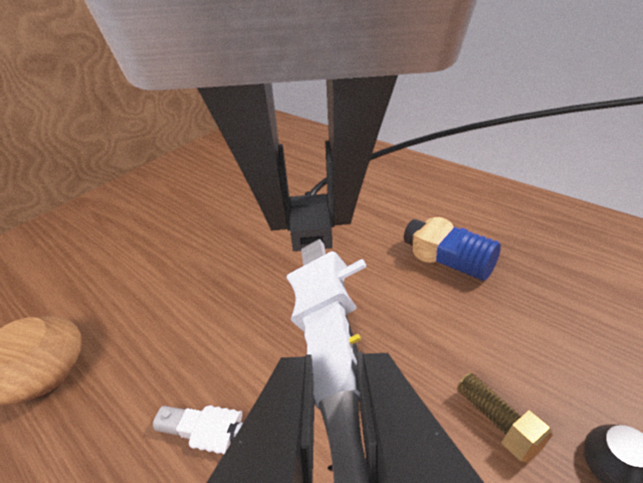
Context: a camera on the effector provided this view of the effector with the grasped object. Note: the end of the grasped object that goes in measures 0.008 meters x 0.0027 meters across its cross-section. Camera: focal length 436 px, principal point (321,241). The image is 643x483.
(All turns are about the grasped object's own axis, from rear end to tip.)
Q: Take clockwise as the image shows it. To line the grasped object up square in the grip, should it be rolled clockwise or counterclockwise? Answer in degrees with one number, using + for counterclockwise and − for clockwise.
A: -28
